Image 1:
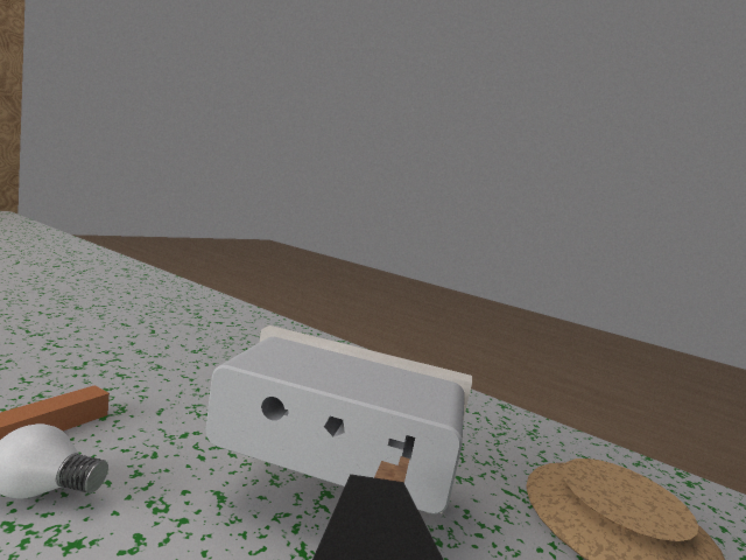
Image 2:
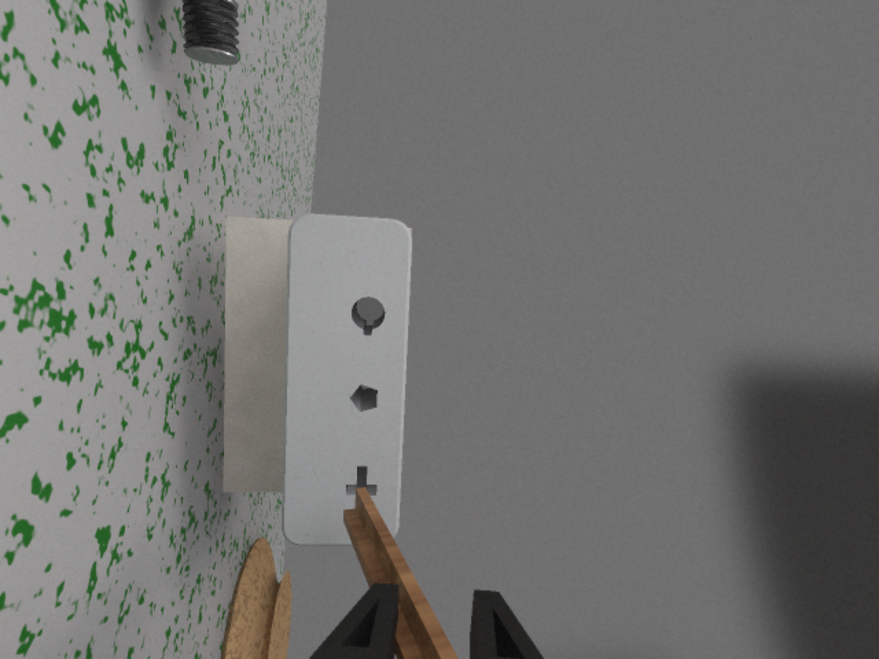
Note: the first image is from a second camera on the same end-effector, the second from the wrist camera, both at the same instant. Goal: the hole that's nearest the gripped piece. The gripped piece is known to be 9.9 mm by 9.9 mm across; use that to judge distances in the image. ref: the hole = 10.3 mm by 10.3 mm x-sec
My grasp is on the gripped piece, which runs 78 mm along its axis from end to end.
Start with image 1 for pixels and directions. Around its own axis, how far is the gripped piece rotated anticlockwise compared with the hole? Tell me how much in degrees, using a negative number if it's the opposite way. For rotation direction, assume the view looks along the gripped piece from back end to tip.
0

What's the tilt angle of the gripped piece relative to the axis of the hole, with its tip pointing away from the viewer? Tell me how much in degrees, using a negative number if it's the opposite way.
15

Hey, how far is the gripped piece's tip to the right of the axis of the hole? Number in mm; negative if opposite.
0.2

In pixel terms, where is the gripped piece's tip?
(393, 468)

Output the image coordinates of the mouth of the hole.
(400, 445)

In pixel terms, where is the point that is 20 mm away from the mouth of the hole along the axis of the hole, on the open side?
(391, 473)

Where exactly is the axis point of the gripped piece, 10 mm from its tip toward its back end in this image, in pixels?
(390, 476)

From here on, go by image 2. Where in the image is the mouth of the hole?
(361, 480)

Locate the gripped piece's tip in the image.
(359, 502)

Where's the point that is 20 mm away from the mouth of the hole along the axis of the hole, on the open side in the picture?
(359, 507)

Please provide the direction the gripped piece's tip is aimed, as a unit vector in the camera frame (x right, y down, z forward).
[-0.36, -0.13, 0.92]

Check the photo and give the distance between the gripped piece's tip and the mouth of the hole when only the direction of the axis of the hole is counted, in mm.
16.6 mm

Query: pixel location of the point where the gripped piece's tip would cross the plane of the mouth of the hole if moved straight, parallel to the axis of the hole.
(361, 481)

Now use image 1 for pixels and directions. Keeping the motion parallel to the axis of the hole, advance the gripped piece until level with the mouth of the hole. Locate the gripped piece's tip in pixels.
(401, 445)
